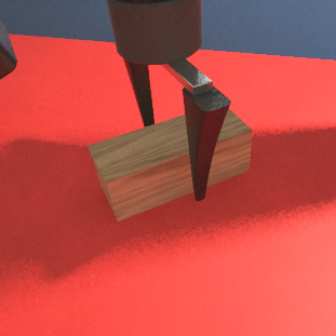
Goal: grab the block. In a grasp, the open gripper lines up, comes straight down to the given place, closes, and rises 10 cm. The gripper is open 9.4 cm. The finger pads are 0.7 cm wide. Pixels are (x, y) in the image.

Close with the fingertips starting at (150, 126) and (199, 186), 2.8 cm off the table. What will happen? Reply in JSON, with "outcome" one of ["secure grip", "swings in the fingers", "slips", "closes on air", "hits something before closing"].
{"outcome": "secure grip"}
